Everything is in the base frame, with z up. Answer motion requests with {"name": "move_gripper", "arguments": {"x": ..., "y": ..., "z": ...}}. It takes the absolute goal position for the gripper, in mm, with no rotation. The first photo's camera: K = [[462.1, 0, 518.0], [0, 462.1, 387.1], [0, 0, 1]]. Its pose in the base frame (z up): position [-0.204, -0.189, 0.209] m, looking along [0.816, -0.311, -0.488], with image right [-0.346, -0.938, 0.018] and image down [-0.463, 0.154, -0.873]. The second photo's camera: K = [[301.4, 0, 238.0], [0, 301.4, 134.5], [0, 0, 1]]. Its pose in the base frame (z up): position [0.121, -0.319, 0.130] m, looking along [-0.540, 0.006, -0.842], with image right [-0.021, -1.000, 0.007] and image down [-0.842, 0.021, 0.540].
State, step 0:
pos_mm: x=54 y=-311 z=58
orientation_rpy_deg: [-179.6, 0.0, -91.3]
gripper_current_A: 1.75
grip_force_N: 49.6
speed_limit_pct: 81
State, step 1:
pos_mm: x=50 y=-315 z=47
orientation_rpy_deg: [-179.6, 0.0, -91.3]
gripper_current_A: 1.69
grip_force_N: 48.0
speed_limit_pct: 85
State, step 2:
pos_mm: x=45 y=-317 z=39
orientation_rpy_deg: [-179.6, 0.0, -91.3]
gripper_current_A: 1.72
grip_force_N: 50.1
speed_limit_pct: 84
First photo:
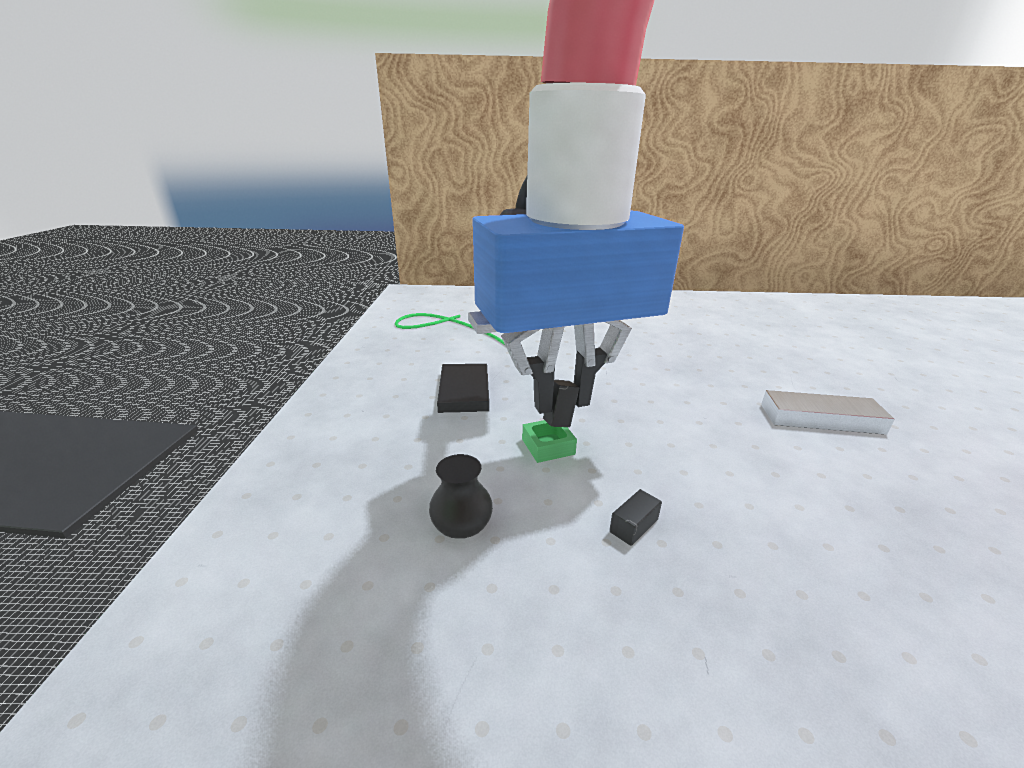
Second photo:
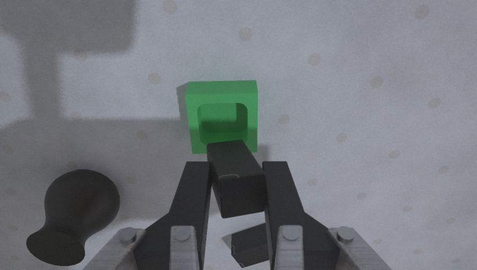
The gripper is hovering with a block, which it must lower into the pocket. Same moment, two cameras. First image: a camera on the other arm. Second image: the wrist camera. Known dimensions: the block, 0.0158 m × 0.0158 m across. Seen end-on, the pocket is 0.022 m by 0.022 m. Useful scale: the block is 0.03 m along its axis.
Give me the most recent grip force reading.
50.1 N
